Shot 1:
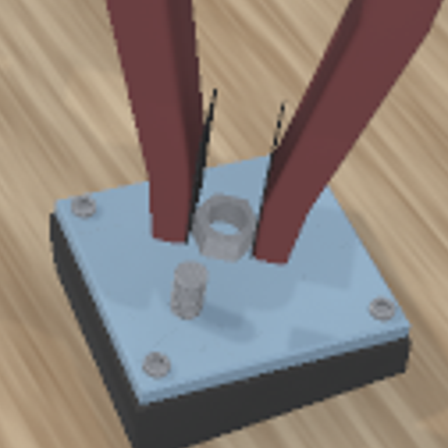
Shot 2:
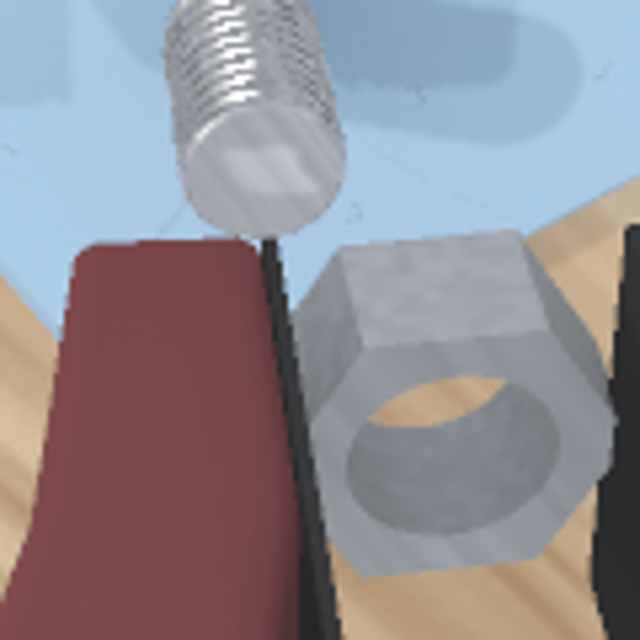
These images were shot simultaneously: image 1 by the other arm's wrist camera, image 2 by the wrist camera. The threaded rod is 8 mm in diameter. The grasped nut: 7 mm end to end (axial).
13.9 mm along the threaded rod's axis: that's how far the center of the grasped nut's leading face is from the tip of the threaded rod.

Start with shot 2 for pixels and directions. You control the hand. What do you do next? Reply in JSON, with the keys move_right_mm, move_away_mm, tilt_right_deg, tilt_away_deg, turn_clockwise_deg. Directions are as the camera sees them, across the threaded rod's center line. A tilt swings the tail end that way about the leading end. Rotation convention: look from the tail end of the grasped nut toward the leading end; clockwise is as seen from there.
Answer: {"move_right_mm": -5.3, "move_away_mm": -1.3, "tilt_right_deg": -2, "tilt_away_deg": -4, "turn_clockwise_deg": 0}
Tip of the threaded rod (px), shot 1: (191, 272)
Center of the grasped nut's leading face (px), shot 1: (222, 237)
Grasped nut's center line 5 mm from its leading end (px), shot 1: (225, 223)
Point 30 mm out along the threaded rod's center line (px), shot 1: (207, 180)
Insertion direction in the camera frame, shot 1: [-0.07, 0.56, 0.83]
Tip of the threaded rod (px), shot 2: (264, 174)
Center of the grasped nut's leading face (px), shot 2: (422, 351)
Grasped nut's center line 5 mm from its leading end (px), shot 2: (444, 428)
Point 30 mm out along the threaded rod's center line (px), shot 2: (341, 607)
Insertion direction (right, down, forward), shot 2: [-0.04, -0.58, 0.81]
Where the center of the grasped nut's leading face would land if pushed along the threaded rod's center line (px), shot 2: (379, 173)
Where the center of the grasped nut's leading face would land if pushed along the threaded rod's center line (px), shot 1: (214, 278)
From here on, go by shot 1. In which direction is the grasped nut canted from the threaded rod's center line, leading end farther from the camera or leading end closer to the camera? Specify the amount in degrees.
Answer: 3 degrees farther
